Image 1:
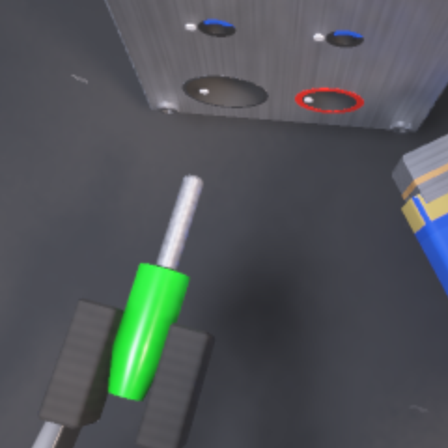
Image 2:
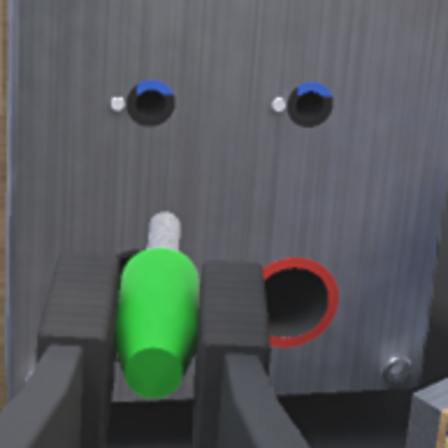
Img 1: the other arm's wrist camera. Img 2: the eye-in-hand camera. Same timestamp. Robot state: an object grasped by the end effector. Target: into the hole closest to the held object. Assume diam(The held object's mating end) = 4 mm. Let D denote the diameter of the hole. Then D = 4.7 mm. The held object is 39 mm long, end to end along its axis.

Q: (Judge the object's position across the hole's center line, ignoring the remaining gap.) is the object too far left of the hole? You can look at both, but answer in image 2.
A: yes

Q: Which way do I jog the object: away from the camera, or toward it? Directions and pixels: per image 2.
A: toward

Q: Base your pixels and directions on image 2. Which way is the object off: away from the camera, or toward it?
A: away

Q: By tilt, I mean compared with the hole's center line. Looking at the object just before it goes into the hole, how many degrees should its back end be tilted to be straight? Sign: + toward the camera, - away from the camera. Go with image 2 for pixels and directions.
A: -4°

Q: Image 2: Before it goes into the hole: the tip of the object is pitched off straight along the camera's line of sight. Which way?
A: Away from the lens

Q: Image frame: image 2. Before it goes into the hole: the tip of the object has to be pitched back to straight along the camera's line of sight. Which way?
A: Toward the lens

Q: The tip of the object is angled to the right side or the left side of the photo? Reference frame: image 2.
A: It is angled to the right side.

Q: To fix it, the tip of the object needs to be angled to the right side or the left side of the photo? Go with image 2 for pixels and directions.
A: It needs to be angled to the left side.
